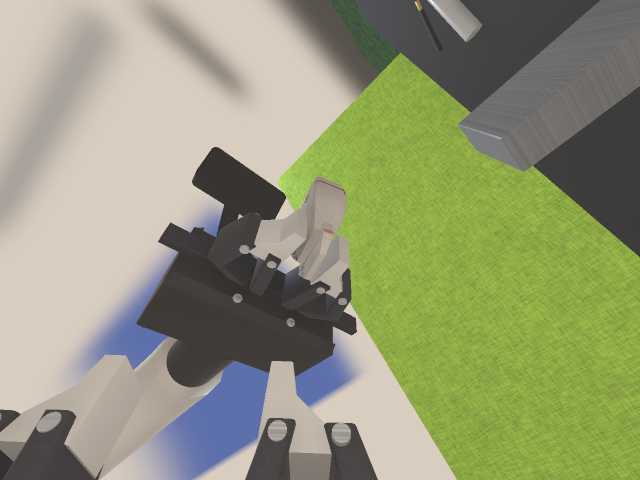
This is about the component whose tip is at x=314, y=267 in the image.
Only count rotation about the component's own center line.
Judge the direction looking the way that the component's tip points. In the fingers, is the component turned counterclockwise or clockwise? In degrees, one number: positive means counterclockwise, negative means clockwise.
-13.6
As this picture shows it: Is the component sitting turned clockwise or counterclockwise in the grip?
Counterclockwise
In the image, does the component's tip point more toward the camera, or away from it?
Toward
